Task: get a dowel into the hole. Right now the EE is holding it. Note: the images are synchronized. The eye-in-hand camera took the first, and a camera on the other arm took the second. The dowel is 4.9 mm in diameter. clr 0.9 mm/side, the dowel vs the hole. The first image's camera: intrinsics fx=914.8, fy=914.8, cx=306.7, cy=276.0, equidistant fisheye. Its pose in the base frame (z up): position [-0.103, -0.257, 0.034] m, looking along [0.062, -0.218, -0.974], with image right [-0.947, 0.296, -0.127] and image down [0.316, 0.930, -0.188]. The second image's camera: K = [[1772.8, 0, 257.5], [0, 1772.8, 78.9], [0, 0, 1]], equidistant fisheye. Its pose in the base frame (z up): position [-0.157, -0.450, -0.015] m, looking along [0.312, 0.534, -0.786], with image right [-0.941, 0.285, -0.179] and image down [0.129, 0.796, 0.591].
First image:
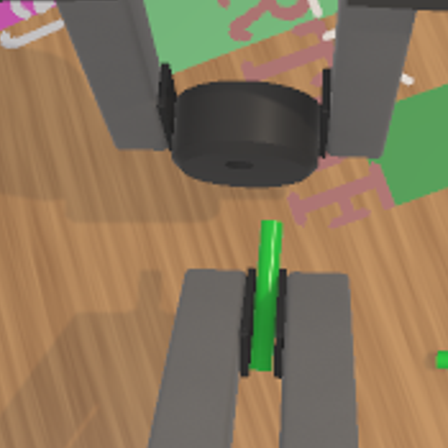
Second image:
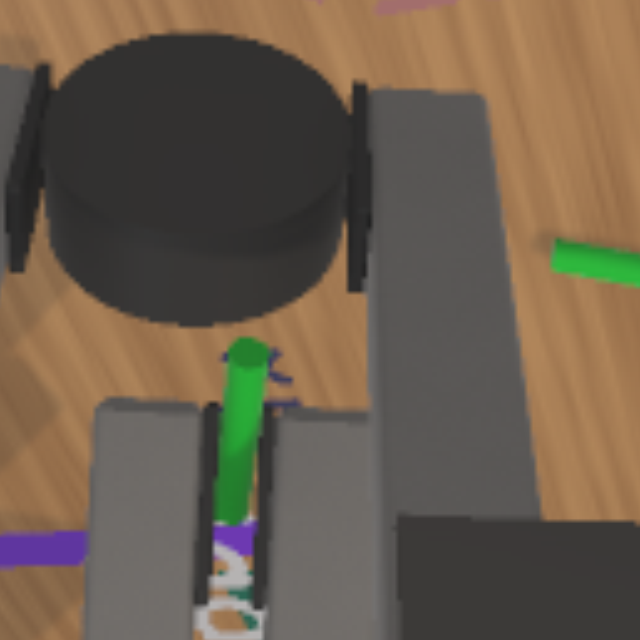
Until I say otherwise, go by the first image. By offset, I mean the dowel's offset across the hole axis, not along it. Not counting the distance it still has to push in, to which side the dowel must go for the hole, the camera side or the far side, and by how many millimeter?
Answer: To the far side, 2 mm.
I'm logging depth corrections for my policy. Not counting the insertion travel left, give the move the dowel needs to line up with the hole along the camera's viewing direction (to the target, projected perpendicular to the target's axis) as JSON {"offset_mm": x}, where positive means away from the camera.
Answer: {"offset_mm": 2}
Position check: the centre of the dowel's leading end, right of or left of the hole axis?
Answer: right
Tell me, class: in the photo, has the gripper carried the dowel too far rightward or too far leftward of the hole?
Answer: It has carried it too far rightward.
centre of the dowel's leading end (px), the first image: (272, 222)
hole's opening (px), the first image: (239, 165)
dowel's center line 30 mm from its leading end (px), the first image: (261, 358)
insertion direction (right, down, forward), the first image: [0.04, -0.99, 0.16]
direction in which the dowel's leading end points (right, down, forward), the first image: [0.07, -0.99, 0.12]
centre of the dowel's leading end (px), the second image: (248, 352)
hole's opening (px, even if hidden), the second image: (183, 263)
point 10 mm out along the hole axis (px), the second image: (181, 323)
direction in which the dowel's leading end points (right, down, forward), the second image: [0.08, -0.75, -0.66]
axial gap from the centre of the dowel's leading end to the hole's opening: 13 mm
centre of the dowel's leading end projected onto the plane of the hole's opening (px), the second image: (253, 275)
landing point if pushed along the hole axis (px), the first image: (274, 165)
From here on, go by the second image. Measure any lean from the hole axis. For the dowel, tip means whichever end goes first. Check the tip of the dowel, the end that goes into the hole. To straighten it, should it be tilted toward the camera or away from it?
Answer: Away from it
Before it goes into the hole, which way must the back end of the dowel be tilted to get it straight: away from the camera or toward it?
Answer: The back end must be tilted 2° toward the camera.
